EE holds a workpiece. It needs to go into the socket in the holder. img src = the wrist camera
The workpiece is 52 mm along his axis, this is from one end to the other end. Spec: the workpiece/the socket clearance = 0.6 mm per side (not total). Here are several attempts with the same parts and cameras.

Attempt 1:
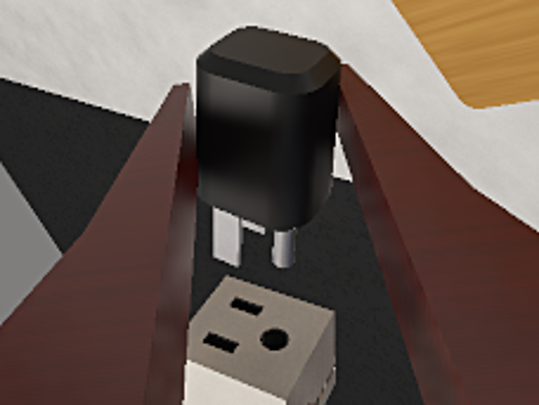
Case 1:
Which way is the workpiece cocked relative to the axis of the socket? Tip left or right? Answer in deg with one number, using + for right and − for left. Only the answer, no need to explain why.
-5
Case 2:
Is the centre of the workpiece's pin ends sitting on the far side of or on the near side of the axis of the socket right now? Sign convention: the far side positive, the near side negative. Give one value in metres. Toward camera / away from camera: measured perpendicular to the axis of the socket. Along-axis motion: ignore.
0.002
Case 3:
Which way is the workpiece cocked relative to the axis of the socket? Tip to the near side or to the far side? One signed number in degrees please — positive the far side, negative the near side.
2
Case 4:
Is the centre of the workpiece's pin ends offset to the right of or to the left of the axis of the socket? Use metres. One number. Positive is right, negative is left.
0.003

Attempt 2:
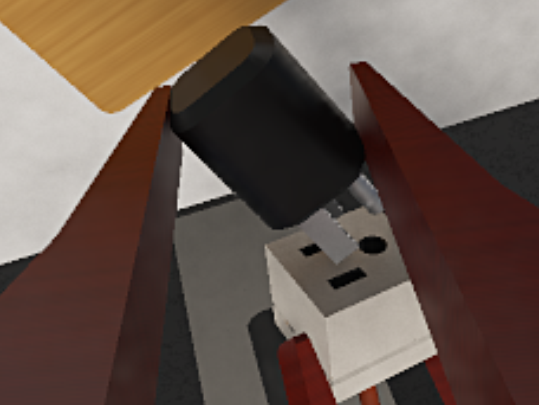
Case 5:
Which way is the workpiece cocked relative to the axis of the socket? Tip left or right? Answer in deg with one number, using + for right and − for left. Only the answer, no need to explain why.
32
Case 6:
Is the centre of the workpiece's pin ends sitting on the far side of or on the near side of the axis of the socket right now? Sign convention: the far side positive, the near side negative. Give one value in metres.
0.002
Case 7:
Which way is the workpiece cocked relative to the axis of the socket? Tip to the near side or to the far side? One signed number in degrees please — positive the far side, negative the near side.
9
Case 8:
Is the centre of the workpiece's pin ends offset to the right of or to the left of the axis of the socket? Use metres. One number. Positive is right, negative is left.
0.002

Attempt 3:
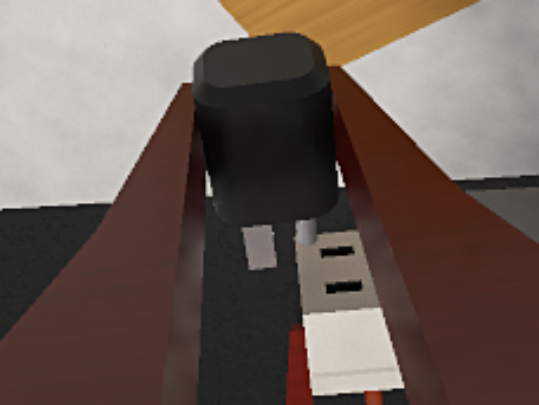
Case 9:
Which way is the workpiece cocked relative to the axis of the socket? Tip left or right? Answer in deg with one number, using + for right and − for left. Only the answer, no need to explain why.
0
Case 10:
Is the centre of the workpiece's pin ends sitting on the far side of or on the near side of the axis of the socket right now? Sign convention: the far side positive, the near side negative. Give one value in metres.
0.000
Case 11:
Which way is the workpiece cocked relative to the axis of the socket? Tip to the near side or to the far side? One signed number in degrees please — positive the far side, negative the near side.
11
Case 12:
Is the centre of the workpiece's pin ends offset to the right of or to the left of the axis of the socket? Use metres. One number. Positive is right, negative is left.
-0.018

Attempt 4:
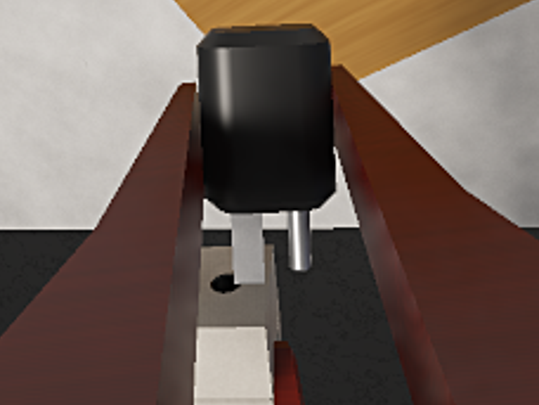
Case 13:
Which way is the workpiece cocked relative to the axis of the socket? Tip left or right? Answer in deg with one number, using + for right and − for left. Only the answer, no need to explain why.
-4
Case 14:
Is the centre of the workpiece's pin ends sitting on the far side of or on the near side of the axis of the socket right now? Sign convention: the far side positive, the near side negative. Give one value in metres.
-0.001
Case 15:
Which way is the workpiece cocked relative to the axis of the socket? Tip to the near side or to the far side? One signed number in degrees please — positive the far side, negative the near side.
-10
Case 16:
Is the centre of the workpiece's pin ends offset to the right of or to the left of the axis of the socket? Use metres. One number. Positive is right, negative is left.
0.016

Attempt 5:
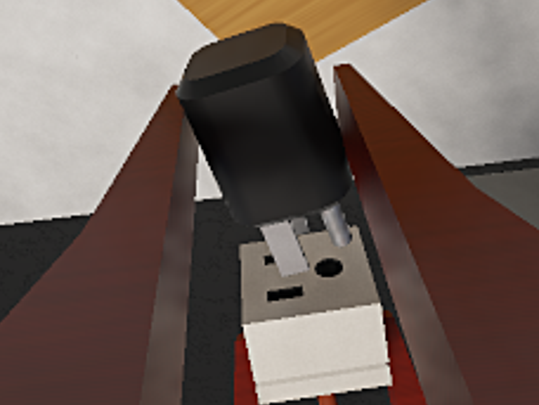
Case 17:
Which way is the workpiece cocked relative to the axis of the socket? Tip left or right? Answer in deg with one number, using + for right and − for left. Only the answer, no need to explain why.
11
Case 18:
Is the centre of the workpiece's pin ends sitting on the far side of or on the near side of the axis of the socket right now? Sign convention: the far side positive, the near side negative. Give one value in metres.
-0.004
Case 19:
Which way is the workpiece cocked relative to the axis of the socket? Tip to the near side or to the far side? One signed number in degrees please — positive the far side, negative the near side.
1
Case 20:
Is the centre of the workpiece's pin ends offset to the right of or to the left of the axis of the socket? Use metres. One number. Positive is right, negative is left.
0.004

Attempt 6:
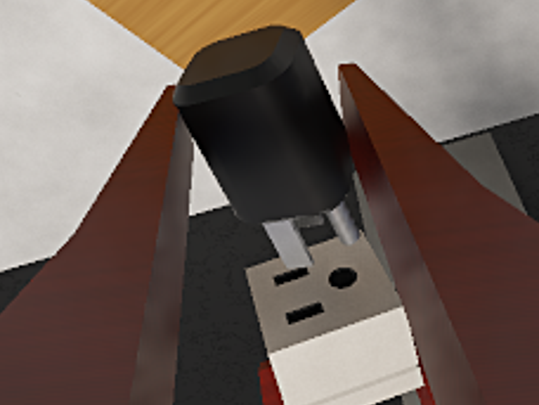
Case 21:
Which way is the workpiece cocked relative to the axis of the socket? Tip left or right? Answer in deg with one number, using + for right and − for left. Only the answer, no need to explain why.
10
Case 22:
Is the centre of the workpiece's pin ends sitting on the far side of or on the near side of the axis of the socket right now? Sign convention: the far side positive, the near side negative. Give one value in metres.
0.003
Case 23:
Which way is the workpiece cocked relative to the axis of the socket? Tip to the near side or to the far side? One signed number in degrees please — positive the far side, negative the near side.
1
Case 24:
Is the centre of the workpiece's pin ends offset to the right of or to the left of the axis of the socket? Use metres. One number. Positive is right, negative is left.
0.005
